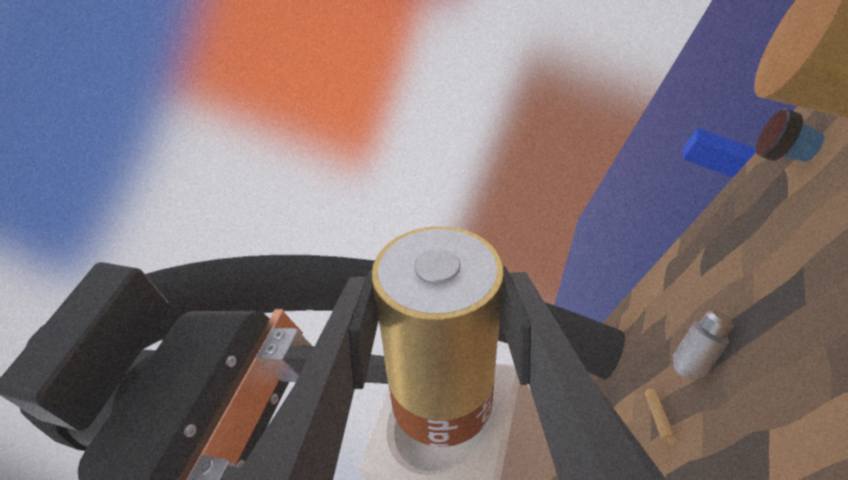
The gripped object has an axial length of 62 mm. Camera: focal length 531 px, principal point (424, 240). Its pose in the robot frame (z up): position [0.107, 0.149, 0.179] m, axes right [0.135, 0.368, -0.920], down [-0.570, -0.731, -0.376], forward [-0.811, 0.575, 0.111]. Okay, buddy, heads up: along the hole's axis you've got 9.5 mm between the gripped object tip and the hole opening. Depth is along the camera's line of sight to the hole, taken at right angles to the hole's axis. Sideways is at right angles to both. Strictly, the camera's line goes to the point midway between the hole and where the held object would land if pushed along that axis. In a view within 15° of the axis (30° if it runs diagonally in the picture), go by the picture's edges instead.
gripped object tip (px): (441, 399)
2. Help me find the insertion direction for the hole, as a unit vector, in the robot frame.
[-0.84, 0.00, -0.54]
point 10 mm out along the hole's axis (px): (424, 404)
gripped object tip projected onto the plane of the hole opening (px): (452, 413)
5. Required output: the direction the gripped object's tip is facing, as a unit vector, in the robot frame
[-0.96, -0.14, -0.24]
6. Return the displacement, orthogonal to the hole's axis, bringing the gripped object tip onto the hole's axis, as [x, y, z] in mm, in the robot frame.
[-2.7, -3.2, 4.2]
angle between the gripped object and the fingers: 64 degrees
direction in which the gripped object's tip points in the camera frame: [0.04, 0.74, 0.67]
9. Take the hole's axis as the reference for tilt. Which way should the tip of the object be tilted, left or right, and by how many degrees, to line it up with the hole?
Right, 17 degrees
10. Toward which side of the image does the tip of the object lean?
Left
